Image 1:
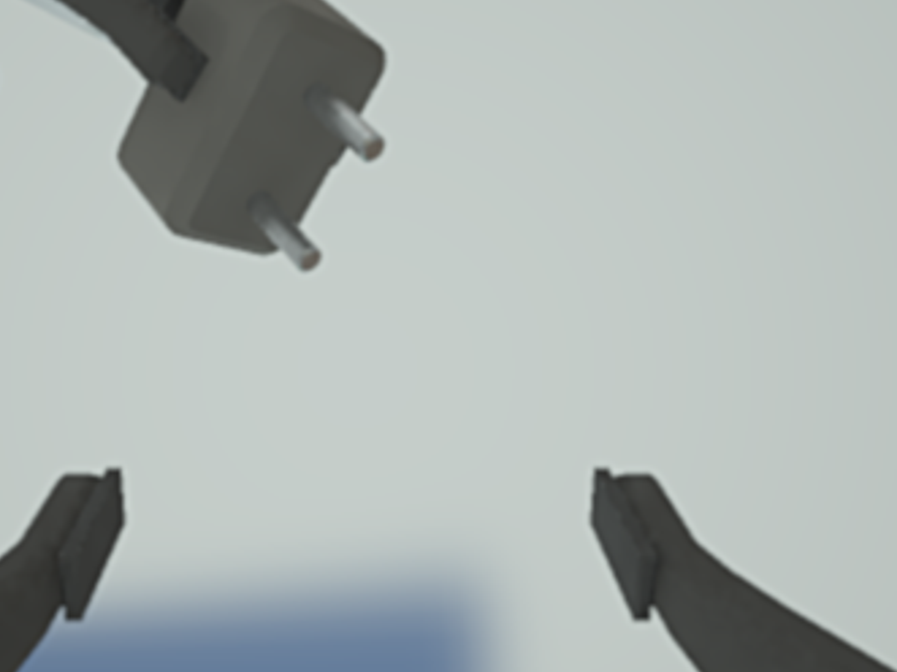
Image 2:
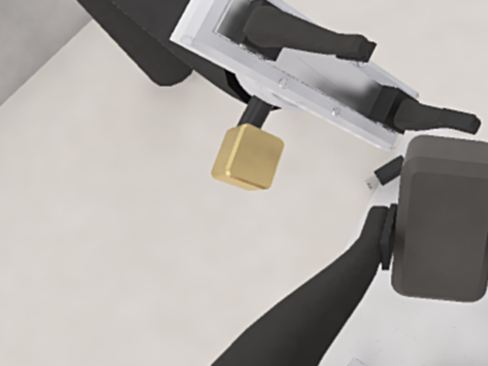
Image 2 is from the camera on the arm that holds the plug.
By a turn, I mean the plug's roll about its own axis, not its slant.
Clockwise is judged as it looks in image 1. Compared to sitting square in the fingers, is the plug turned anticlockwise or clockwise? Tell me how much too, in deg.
7° anticlockwise
